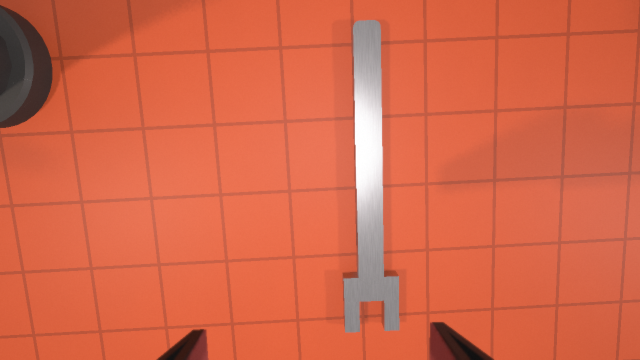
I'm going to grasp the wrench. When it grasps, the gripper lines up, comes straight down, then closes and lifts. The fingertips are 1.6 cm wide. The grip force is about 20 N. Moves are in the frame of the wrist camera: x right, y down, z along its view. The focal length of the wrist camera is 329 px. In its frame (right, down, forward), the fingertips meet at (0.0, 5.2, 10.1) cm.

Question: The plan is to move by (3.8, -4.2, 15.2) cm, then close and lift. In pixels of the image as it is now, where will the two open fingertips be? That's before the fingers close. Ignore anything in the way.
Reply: (324, 194) and (412, 191)

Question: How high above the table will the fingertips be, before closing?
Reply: 0.8 cm

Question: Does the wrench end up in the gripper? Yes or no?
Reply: Yes
